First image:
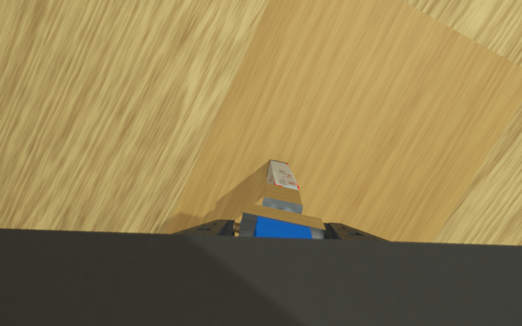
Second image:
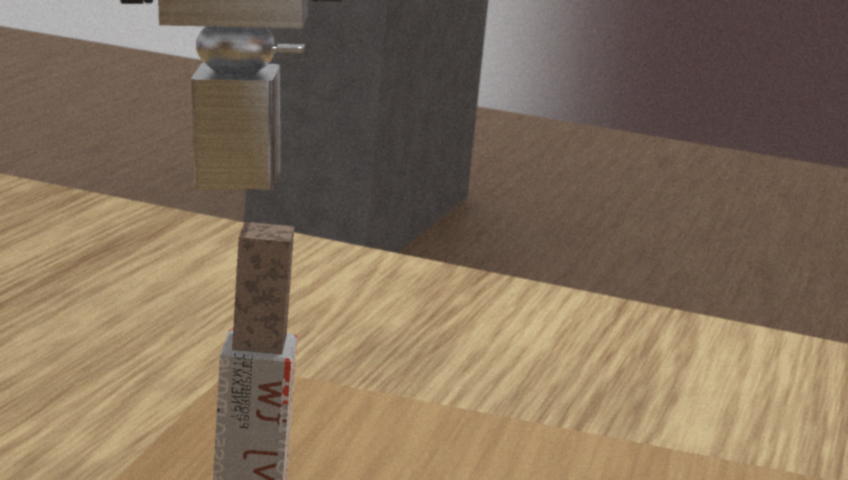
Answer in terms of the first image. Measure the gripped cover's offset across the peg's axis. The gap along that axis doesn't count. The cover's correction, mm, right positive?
3.5 mm
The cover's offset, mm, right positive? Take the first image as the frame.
-3.5 mm
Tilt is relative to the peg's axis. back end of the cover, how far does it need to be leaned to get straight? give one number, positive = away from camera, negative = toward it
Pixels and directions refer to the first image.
+2°
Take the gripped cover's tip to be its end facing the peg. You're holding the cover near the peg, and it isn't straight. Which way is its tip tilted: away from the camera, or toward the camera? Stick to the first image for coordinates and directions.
away
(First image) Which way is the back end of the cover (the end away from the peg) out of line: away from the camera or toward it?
Toward it
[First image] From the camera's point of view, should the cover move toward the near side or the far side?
Toward the far side.
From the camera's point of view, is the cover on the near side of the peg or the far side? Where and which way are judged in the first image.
The near side.
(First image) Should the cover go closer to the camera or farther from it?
Farther
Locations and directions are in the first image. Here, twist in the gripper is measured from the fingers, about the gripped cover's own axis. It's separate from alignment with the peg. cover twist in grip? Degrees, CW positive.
+11°
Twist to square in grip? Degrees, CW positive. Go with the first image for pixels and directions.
-11°
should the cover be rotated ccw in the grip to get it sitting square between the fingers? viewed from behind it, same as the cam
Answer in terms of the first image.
yes
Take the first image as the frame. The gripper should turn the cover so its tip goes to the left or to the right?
So the tip goes to the left.
